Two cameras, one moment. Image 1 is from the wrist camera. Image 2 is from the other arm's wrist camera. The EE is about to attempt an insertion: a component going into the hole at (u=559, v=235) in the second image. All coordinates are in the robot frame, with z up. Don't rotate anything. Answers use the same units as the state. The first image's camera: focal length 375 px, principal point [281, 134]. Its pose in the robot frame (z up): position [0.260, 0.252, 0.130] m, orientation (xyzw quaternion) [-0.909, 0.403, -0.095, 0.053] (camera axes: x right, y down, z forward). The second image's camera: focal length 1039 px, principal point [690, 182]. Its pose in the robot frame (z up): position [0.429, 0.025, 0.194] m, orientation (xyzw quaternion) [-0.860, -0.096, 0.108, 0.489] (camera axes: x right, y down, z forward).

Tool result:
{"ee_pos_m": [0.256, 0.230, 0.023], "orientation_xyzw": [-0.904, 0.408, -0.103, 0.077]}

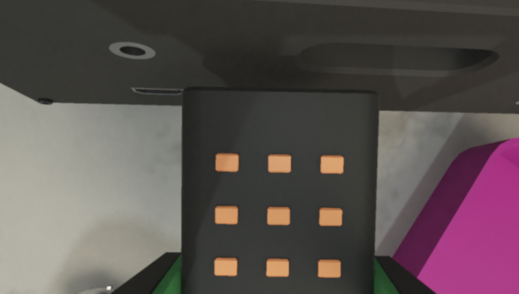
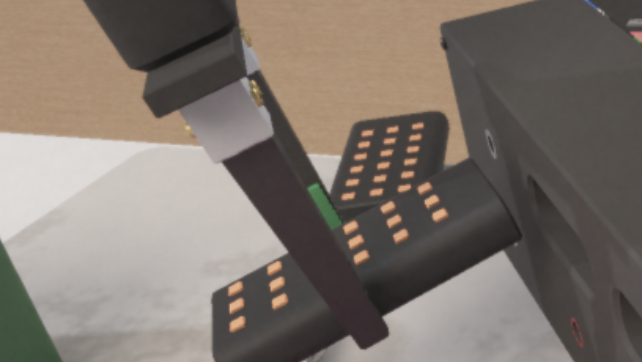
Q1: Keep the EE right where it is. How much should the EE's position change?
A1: [0.000, 0.000, 0.000]
